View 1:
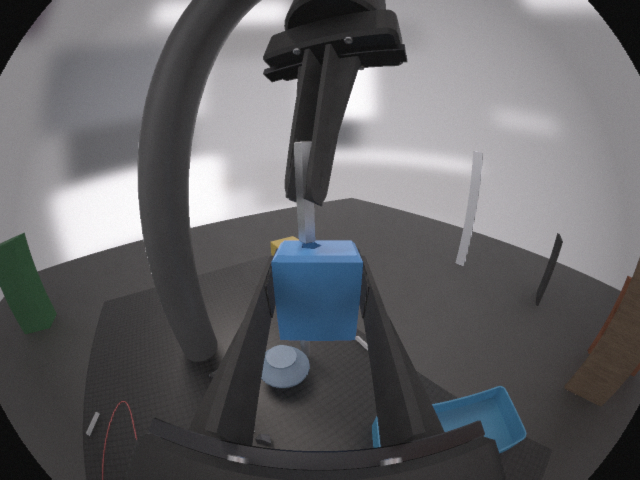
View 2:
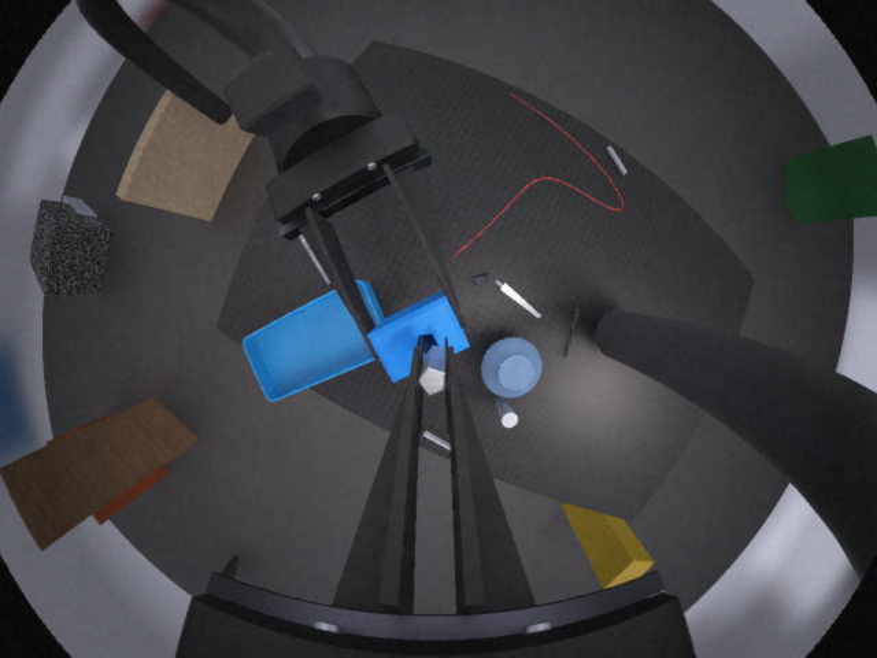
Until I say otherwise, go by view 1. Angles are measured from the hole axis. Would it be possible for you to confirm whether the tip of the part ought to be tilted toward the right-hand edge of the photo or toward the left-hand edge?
It ought to be tilted toward the left-hand edge.
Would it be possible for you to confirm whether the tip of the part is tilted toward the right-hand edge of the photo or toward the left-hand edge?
It is tilted toward the right-hand edge.
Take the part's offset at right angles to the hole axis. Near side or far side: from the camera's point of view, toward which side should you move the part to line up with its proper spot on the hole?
Near side
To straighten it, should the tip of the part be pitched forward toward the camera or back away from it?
The tip should be pitched forward toward the camera.
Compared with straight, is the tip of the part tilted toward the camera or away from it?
The tip is tilted 6° away from the camera.
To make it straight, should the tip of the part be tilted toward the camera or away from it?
The tip should be tilted 6° toward the camera.
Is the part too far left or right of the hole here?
left
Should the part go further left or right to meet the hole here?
right
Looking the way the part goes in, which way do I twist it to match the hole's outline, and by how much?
Counterclockwise, 26°
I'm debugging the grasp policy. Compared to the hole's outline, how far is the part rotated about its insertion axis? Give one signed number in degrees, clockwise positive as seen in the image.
26°
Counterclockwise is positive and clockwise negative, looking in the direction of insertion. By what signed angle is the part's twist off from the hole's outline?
-26°
